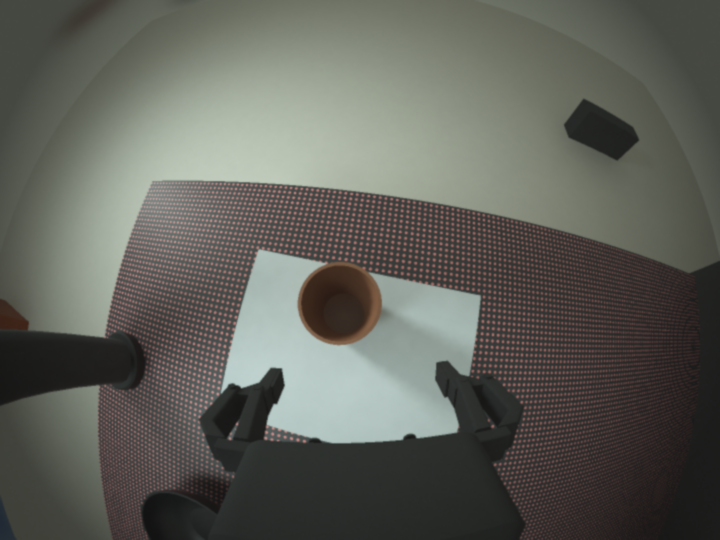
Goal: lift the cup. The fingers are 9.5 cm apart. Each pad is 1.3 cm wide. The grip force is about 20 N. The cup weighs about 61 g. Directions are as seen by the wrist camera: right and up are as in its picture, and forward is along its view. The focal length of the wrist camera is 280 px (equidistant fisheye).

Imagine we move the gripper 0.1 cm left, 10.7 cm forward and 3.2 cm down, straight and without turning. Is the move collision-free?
Yes

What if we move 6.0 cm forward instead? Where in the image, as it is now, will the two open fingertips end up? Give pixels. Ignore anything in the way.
[302, 350] and [417, 346]

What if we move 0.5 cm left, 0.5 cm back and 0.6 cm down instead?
[274, 387] and [428, 382]

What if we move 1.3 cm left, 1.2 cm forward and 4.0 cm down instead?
[274, 420] and [408, 417]

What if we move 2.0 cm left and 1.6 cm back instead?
[244, 383] and [407, 382]
